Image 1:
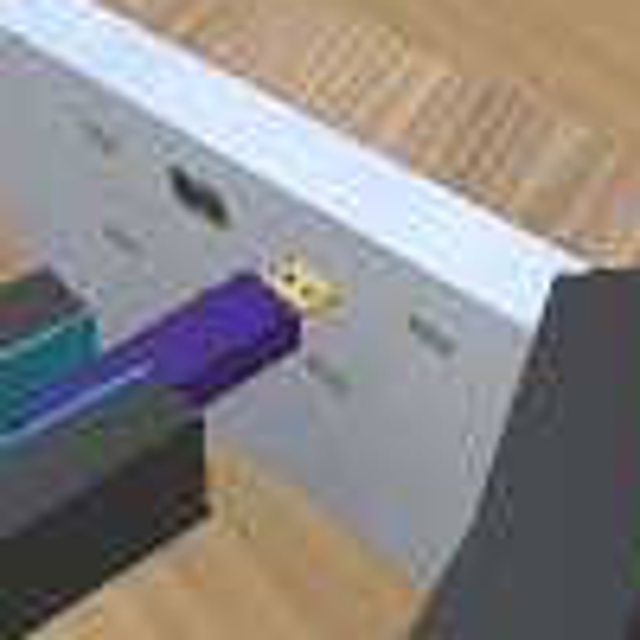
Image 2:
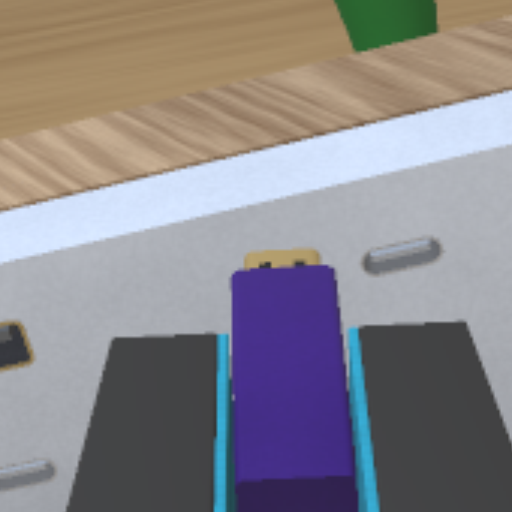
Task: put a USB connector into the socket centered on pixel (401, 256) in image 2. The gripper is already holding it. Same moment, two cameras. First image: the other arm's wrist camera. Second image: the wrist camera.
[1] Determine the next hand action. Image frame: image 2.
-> Tilt the USB connector's tail end 3° to the near side, pivoting on its tip. Roll it 11° counterclockwise, as seen from its tail end. Move the USB connector 13.0 mm right and 5.2 mm to the far side. Then guide it straight in.
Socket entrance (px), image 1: (431, 337)
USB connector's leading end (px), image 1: (319, 279)
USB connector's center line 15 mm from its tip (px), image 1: (223, 338)
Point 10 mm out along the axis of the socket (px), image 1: (368, 373)
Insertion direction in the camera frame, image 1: [0.69, -0.44, 0.58]
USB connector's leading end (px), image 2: (281, 258)
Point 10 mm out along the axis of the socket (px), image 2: (409, 300)
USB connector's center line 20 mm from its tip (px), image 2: (288, 362)
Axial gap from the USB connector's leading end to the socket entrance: 6.9 mm
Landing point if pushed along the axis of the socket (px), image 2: (280, 229)
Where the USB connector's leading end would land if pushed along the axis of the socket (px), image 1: (362, 256)
